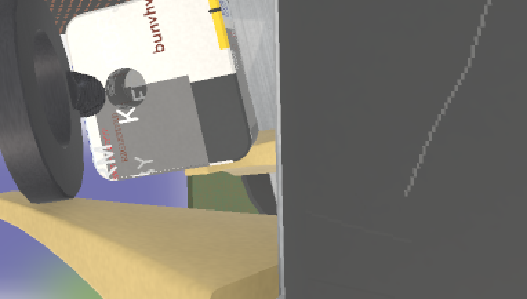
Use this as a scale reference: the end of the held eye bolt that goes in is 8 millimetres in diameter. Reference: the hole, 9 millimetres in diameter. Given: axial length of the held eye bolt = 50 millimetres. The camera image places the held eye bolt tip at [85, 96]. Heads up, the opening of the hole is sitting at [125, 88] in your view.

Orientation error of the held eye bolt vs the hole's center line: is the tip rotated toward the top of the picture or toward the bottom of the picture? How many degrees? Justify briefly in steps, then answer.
Tip at [85, 96]
30 mm back along its center line: [44, 92]
If it were straight, that would be at [24, 110]
The difference has a component of 18.5 px toward the top of the picture
At about 6.91 px/mm, that's 18.5 / 6.91 = 2.7 mm
Its tail end leans asin(2.7 / 30) = 5° that way, so its tip points toward the bottom of the picture
Answer: down, 5 degrees

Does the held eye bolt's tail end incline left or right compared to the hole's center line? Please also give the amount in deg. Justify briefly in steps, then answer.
Tip at [85, 96]
30 mm back along its center line: [44, 92]
If it were straight, that would be at [24, 110]
The difference has a component of 19.6 px right
At about 6.49 px/mm, that's 19.6 / 6.49 = 3.0 mm
Its tail end leans asin(3.0 / 30) = 6° that way, so its tip points left
Answer: right, 6 degrees

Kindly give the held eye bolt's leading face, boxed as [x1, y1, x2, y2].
[64, 75, 105, 116]

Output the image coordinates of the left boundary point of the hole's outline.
[105, 87]

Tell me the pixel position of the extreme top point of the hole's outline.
[125, 67]

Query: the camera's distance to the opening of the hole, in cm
15.4 cm

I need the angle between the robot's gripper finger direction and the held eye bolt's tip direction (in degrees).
59 degrees

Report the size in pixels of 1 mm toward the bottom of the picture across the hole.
4.7

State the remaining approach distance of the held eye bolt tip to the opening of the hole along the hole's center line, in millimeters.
Hard to tell when looking along the axis: roughly 14 to 30 mm. A look from the side would settle it.

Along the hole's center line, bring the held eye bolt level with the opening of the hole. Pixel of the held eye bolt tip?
[117, 88]
